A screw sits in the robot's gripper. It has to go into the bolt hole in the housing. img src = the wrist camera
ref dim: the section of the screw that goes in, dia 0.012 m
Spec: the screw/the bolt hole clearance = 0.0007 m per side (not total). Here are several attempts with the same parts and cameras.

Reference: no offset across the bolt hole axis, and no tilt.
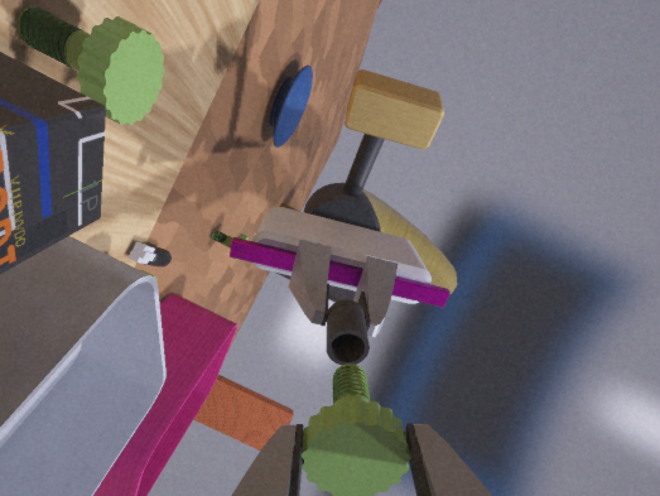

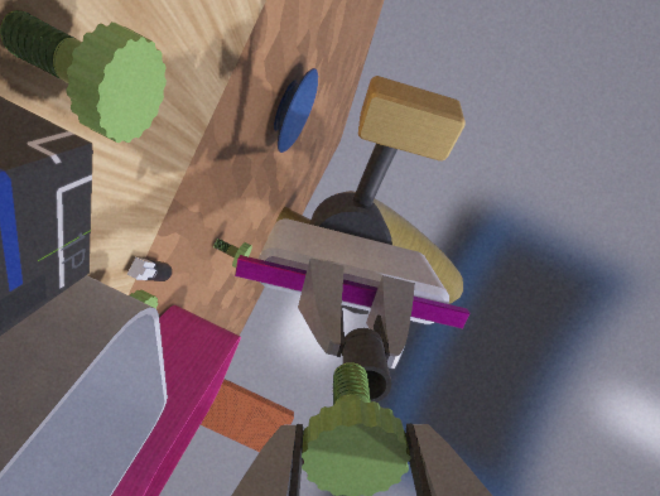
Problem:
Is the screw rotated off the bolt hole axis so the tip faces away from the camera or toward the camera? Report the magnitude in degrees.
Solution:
1.2 degrees toward
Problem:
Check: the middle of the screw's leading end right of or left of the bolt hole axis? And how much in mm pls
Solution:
6 mm left
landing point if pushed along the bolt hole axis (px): (349, 374)

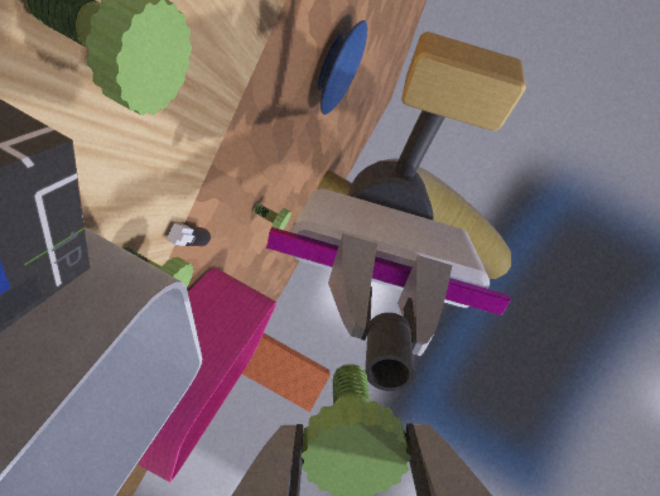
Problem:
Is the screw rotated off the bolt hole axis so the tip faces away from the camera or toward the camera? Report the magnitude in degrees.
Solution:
5.7 degrees away
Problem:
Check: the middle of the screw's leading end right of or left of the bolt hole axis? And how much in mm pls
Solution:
14 mm left
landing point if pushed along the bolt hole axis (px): (350, 374)

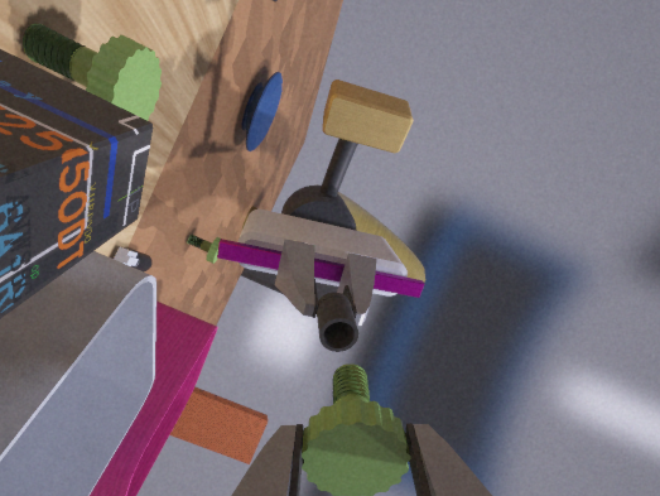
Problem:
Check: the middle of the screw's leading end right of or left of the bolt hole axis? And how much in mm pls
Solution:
1 mm right
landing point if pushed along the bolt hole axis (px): (339, 329)

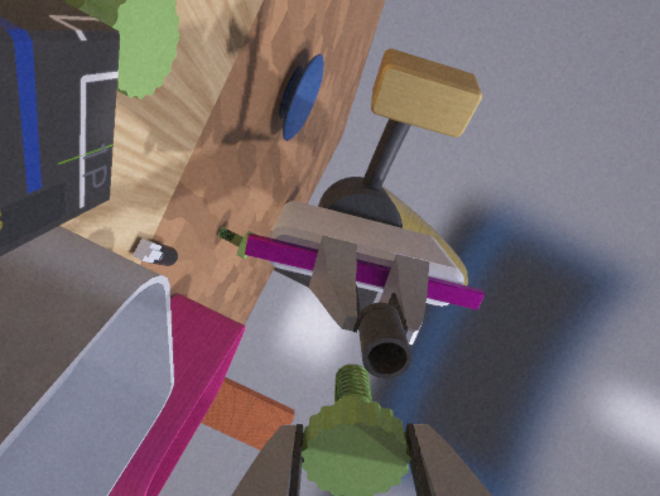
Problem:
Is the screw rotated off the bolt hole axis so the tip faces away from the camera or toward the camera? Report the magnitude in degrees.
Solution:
0.3 degrees away
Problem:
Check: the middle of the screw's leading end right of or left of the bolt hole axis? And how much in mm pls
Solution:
13 mm left
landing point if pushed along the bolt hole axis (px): (352, 376)

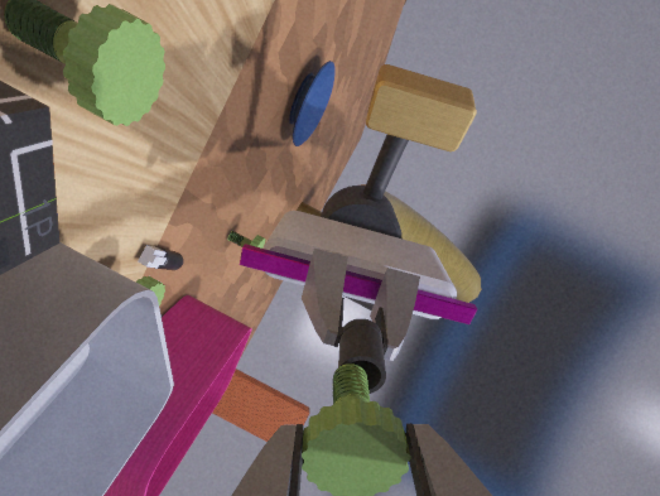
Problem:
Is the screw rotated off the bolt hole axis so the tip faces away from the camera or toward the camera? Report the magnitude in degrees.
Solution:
0.3 degrees away
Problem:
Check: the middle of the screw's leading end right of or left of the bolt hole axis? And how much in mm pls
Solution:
4 mm left
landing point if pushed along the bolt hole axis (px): (349, 375)
